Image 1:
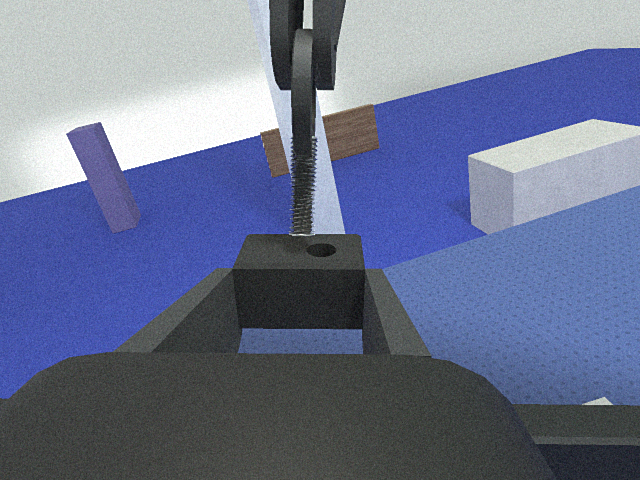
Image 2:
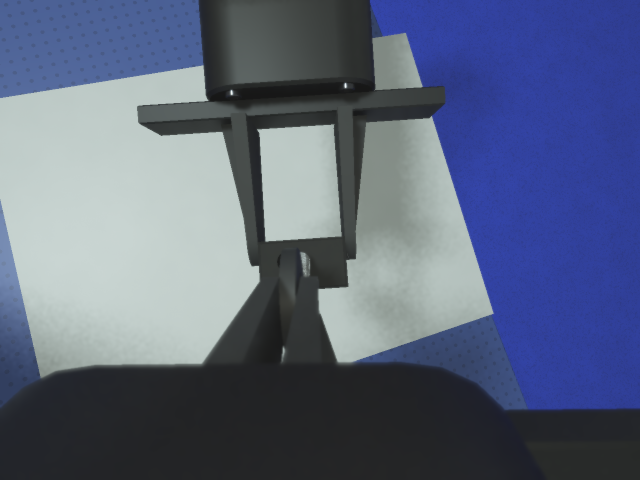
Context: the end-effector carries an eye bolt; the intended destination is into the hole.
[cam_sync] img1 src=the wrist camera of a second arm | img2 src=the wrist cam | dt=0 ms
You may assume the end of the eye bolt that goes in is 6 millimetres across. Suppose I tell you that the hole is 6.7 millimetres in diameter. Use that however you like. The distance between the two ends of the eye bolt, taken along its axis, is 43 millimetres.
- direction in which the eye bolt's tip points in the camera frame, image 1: [-0.03, 1.00, 0.06]
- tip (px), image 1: [301, 235]
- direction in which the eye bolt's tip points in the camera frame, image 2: [0.00, -0.28, 0.96]
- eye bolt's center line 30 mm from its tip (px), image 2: [294, 303]
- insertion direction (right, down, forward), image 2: [0.00, 0.10, 0.99]

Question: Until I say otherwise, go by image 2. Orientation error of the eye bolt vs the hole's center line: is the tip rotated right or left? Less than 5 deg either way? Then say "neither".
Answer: neither

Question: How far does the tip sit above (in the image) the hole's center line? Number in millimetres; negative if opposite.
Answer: 0.1
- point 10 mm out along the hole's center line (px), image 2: [284, 260]
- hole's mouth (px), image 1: [321, 249]
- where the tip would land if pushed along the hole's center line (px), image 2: [301, 261]
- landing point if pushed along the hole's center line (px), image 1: [302, 249]
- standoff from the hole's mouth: 3.4 mm
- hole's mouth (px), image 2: [287, 261]

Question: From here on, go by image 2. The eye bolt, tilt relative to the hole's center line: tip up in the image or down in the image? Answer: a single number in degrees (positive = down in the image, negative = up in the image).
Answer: -22

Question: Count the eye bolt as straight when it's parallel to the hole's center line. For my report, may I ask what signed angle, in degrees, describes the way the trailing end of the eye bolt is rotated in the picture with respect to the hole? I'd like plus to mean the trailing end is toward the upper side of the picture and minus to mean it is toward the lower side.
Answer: -22°
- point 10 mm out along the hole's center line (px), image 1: [320, 207]
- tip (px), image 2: [300, 260]
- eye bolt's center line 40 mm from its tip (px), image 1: [306, 47]

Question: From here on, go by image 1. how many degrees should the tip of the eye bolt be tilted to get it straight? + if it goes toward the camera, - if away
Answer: -22°
